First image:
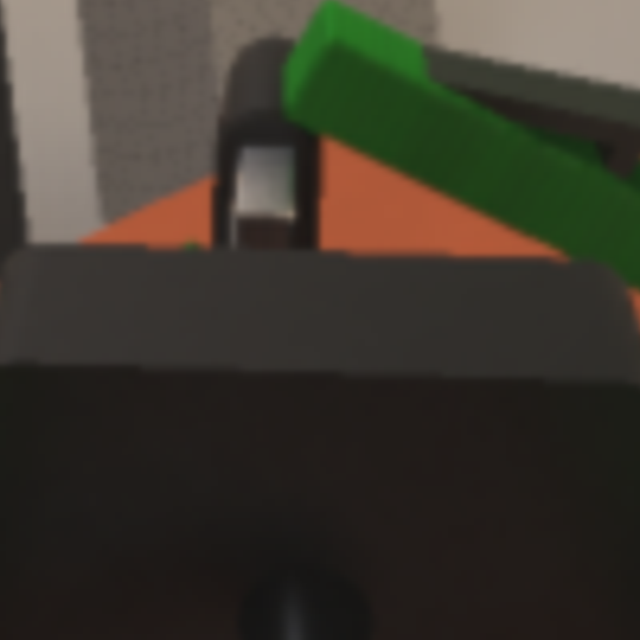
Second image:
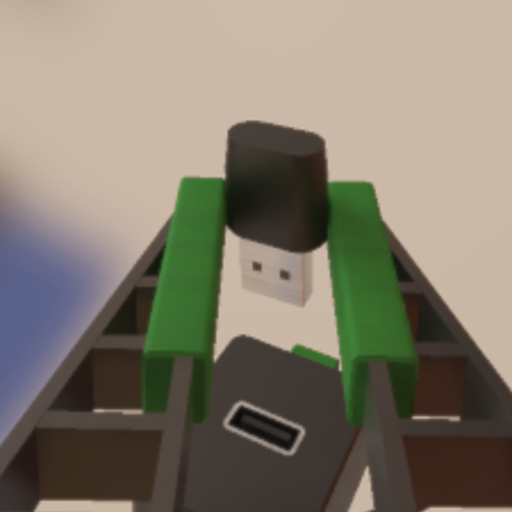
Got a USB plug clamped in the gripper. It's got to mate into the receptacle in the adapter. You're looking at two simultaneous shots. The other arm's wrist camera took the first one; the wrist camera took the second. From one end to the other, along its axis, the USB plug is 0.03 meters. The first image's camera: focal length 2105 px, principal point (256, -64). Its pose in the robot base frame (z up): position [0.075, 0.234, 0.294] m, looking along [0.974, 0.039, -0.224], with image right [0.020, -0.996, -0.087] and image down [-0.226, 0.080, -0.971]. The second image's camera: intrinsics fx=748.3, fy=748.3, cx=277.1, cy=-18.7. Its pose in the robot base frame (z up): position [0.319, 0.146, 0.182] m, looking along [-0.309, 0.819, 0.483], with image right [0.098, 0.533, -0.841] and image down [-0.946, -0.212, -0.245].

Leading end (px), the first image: (260, 282)
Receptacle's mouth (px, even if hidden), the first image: (303, 474)
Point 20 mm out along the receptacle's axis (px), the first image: (301, 327)
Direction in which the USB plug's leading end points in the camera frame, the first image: [-0.04, 0.33, -0.94]
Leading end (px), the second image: (276, 290)
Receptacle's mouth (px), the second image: (264, 427)
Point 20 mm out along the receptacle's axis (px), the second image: (267, 335)
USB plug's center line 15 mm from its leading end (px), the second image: (276, 216)
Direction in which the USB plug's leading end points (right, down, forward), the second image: [0.01, 0.96, 0.28]
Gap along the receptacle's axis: 27.1 mm
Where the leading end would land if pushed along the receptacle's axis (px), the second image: (271, 415)
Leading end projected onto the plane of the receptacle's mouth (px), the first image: (255, 472)
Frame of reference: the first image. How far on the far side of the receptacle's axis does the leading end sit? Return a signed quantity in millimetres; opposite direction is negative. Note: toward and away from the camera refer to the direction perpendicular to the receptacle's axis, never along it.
-0.1
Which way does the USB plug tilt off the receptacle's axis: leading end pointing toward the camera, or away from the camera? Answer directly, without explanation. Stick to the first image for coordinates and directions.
Away
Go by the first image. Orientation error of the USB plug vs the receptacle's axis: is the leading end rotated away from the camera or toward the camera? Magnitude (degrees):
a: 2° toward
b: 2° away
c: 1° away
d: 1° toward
b
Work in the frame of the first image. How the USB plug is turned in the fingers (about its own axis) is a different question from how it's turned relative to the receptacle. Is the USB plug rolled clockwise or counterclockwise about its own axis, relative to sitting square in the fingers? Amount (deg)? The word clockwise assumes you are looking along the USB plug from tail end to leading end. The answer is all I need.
26° clockwise
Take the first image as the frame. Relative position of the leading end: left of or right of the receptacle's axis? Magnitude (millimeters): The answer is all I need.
3.1 mm left
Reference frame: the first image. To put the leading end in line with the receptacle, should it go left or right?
Right
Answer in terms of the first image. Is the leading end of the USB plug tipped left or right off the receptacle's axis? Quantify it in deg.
2° left
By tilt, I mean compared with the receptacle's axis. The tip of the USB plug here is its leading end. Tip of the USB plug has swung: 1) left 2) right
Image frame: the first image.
1
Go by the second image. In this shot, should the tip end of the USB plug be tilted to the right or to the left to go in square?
It should be tilted to the left.
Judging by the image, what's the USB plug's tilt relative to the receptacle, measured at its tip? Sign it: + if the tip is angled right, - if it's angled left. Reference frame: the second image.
2°
